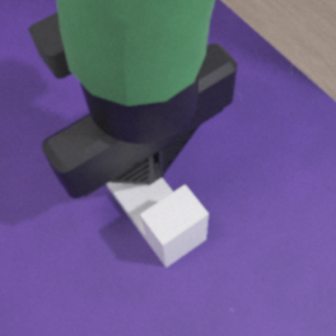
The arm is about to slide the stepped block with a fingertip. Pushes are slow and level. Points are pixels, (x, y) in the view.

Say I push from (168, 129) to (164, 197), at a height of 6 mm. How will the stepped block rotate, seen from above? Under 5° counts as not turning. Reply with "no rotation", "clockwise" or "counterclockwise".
counterclockwise
